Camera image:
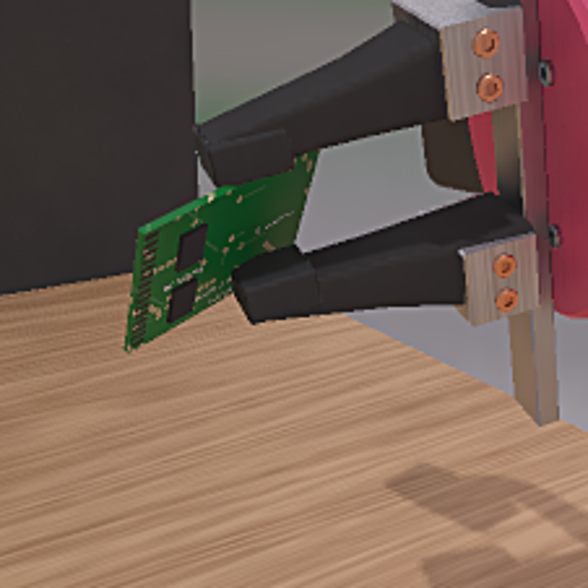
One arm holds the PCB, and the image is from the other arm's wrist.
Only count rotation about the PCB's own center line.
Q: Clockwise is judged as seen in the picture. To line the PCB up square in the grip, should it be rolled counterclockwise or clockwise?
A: Counterclockwise

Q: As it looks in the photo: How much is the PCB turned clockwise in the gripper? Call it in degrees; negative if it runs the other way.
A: 29

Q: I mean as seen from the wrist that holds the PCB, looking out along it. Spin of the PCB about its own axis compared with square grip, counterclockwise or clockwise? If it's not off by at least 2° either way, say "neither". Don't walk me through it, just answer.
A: Counterclockwise

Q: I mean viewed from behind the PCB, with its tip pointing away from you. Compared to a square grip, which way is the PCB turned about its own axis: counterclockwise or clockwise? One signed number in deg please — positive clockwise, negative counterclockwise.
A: -29
